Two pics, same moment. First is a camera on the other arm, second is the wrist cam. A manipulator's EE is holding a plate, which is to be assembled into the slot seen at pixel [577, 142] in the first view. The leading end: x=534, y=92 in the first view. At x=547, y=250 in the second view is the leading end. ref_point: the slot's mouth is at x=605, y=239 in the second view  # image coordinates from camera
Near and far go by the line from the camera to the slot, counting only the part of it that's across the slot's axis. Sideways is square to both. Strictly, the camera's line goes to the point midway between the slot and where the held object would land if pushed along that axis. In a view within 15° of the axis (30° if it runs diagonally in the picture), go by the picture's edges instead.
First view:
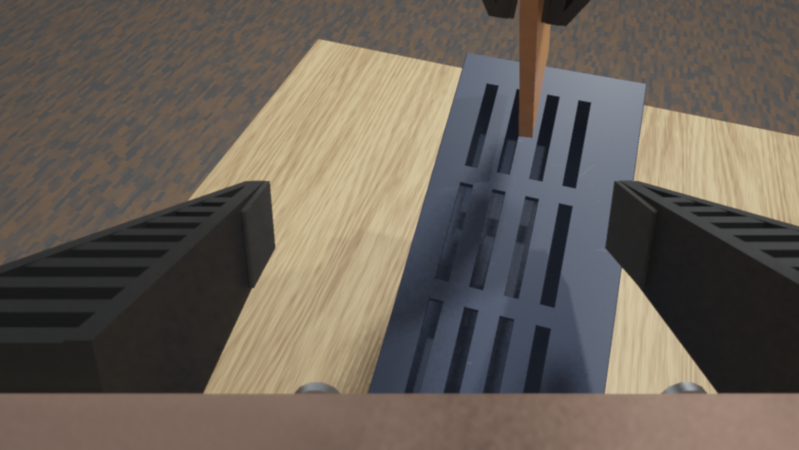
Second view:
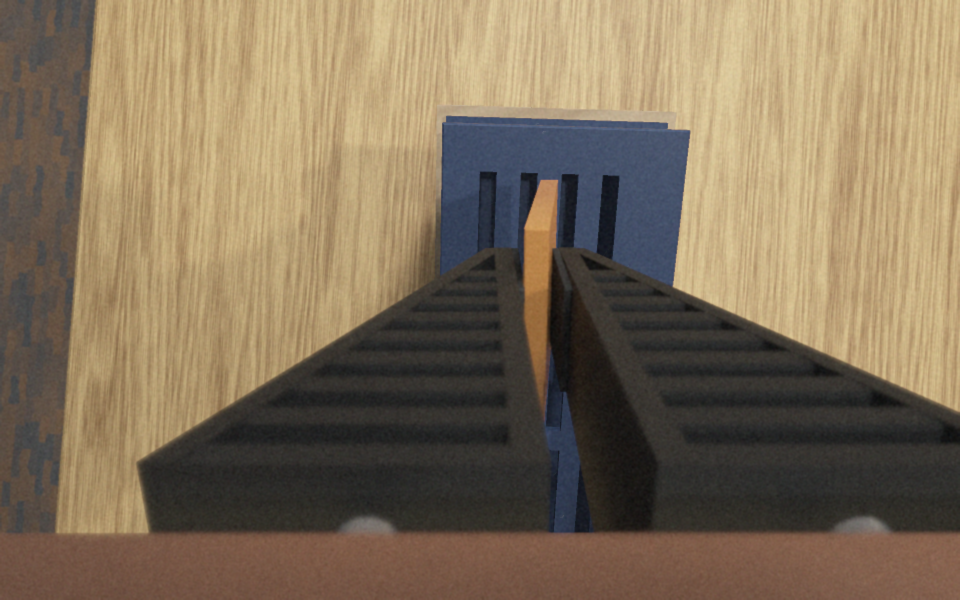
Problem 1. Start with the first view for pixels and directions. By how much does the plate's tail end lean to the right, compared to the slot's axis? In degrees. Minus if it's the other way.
-7
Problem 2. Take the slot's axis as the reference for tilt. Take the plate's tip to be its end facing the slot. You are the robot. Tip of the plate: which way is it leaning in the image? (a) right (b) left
a
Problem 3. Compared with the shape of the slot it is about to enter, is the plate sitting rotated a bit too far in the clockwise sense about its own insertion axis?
No
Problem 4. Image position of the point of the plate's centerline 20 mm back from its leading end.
x=536, y=39
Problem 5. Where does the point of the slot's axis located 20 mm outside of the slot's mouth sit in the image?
x=593, y=103
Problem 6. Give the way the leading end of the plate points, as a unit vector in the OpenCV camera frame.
[0.18, 0.44, 0.88]
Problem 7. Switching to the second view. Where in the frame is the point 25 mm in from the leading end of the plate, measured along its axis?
x=542, y=279
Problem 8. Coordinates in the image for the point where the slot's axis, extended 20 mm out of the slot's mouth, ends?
x=621, y=260
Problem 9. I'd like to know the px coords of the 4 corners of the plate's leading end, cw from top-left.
x=541, y=179, x=557, y=180, x=553, y=316, x=537, y=316
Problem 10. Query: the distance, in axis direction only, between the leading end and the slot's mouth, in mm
18.3
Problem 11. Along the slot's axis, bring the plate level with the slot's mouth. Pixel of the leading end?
x=540, y=231
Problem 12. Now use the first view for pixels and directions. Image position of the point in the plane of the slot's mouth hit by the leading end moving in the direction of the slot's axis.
x=525, y=128
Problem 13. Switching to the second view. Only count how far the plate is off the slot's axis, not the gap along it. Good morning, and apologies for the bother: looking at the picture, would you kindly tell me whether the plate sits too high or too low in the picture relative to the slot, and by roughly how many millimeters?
Too high, by 1.9 mm
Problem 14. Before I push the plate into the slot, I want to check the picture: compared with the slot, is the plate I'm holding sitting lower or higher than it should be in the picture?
higher
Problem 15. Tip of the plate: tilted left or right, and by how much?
Right by 7°
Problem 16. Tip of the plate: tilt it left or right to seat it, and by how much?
Left by 7°
